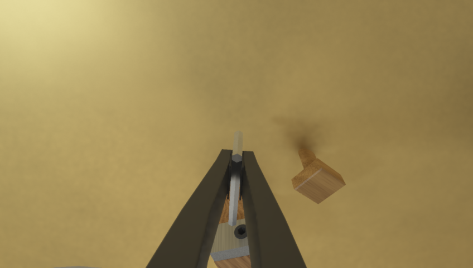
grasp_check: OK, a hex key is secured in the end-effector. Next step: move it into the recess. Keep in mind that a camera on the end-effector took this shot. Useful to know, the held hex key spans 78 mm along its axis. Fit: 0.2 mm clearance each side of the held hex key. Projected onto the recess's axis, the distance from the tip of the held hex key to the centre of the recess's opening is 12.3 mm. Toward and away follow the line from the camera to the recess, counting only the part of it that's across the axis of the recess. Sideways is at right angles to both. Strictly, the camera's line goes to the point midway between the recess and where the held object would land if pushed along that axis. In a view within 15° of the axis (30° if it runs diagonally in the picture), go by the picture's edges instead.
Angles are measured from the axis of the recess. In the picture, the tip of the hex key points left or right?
left
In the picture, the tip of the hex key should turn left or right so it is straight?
right
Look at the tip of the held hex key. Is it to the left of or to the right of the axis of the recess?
left
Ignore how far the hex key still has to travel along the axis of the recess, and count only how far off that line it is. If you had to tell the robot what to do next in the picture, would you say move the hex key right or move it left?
I'd say move it right.
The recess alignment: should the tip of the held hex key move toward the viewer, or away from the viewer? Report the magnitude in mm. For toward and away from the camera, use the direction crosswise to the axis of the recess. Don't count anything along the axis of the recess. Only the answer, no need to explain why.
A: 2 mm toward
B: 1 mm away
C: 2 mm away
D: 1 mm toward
A
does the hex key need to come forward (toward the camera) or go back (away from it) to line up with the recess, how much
forward, 2 mm
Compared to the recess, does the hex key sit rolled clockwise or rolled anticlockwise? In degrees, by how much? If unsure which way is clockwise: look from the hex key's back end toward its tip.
Hard to tell from this view: probably between 22° clockwise and 10° anticlockwise. A closer look or another angle would help.
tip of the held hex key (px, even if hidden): (232, 222)
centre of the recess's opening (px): (241, 230)
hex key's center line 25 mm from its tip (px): (233, 202)
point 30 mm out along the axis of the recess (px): (231, 209)
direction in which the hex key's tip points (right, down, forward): [-0.05, 0.84, 0.55]
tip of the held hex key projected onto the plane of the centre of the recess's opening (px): (236, 231)
